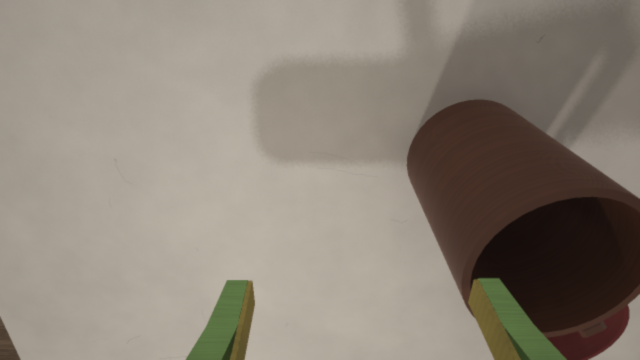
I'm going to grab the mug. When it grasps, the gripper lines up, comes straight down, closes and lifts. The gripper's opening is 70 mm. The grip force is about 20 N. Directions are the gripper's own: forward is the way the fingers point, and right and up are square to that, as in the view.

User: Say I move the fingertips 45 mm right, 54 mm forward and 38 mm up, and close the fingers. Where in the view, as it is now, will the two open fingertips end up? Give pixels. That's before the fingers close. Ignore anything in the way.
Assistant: [378, 122] and [552, 121]

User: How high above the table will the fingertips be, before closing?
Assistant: 73 mm

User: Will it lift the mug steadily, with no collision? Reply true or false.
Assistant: false

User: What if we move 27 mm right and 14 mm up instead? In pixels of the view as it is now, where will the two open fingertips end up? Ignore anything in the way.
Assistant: [338, 258] and [566, 257]

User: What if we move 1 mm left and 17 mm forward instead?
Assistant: [257, 257] and [450, 256]

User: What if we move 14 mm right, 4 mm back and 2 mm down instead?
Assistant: [295, 306] and [516, 304]

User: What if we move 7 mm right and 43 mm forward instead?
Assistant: [284, 216] and [449, 215]
